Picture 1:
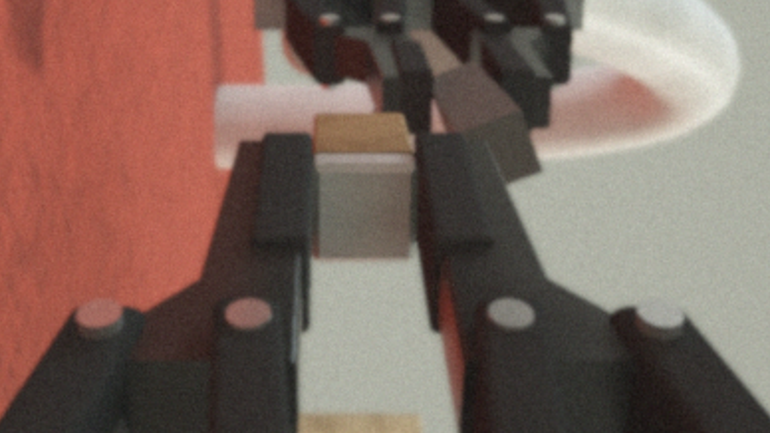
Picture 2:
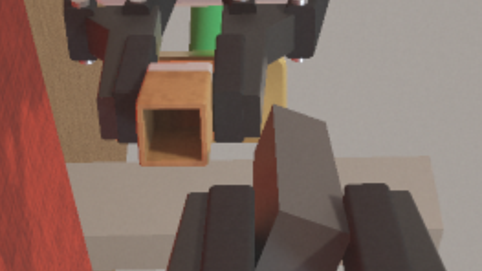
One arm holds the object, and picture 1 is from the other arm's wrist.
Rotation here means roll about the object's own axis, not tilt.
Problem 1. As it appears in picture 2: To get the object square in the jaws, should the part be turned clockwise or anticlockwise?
Anticlockwise

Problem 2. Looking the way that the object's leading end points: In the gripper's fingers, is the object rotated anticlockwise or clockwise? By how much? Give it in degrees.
20.9 degrees clockwise
